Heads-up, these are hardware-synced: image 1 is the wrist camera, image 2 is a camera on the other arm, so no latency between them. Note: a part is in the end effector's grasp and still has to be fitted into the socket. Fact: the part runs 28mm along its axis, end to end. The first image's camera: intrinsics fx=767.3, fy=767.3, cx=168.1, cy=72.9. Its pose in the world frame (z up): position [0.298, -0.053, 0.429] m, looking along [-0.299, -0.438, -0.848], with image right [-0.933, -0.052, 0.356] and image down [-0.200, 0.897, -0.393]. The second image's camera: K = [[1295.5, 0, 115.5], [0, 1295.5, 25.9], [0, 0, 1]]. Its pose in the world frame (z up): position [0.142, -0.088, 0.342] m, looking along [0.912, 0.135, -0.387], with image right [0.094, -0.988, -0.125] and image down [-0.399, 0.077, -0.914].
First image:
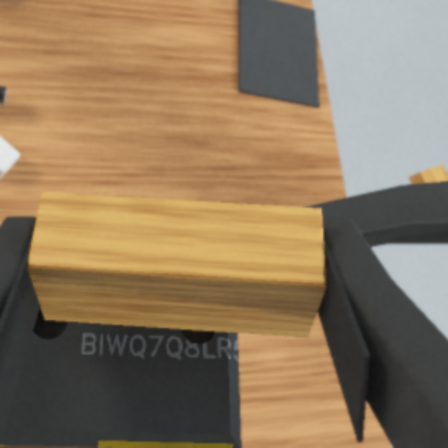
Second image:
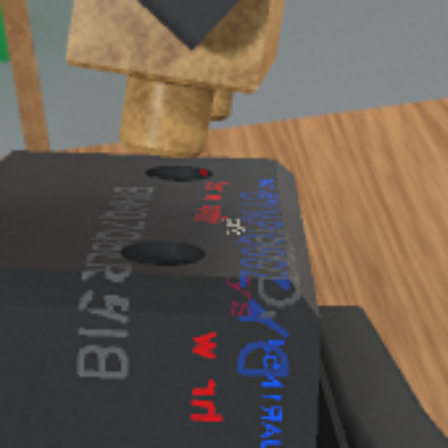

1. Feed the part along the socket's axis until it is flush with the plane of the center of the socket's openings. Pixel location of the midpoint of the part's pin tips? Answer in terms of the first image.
(173, 318)
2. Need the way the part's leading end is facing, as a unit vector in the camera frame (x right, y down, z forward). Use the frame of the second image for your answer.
[-0.14, 0.99, 0.05]
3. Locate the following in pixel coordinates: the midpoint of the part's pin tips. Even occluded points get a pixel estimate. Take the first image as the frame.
(177, 305)
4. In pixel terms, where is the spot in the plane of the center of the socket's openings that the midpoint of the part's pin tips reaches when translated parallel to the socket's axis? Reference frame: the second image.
(178, 237)
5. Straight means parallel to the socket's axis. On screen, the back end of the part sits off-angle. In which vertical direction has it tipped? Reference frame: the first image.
Up
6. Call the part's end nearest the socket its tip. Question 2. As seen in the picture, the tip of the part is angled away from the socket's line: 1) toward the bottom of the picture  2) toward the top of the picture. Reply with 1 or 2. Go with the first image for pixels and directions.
1
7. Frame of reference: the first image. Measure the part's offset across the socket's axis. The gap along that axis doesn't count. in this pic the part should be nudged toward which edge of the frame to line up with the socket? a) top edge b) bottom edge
b
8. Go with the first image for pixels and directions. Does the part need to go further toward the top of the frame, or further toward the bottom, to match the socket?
Further toward the bottom
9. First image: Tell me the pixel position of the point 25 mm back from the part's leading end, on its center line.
(177, 245)
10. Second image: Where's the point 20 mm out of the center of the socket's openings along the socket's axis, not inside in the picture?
(175, 4)
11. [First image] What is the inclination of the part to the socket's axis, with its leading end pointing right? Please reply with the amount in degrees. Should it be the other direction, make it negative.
5
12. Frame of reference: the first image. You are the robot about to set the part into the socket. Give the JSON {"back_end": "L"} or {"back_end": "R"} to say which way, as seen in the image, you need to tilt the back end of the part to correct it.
{"back_end": "R"}
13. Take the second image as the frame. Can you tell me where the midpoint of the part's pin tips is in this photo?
(180, 131)
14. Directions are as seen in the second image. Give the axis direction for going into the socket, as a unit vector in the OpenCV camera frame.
[-0.01, 0.99, 0.12]
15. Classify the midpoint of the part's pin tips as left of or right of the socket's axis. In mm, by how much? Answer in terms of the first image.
Right, 10 mm
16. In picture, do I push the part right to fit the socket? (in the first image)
No
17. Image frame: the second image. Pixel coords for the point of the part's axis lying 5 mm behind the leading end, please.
(188, 75)
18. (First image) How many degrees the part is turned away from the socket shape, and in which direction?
4° clockwise
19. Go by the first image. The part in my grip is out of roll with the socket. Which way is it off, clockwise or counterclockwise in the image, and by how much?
Clockwise, by 4°.
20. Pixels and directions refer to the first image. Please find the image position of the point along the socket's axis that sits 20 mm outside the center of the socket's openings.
(127, 294)
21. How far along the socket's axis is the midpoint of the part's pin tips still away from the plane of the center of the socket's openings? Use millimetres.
10 mm
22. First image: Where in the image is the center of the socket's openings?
(124, 322)
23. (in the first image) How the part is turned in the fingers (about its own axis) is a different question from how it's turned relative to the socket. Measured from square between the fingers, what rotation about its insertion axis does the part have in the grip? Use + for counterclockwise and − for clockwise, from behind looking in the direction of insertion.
-4°
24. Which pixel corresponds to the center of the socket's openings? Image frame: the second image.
(172, 208)
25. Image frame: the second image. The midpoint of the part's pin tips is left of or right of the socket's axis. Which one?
Right
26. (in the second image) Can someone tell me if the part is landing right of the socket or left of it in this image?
It's landing right of it.
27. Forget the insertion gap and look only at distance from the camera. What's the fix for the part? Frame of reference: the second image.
Move it away from the camera.
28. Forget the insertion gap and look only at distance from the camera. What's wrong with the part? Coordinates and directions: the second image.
Too close to the camera.
